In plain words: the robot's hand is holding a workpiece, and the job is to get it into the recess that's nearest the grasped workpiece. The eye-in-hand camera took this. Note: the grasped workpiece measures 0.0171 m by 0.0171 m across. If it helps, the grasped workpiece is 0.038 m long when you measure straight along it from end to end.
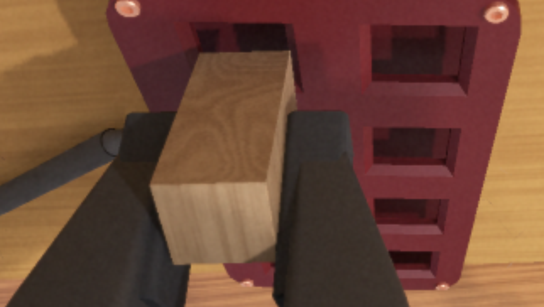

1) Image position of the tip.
[251, 89]

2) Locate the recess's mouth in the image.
[242, 60]

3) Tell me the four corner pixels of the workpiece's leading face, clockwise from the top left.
[199, 52], [290, 50], [299, 122], [215, 125]

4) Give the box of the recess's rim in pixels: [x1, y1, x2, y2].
[186, 28, 293, 88]

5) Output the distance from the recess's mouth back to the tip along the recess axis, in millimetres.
5.2 mm

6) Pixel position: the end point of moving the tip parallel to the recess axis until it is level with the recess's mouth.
[254, 68]

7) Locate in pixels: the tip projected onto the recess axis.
[239, 81]

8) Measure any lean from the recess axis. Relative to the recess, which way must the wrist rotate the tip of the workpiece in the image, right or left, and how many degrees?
Left, 3 degrees

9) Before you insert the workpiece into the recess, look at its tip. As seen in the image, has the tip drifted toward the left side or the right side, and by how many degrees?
The right side, 3 degrees

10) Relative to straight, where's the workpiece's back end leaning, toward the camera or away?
It's leaning toward the camera.

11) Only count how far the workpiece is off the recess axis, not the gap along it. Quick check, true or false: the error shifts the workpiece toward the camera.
False

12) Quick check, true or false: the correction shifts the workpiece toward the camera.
True
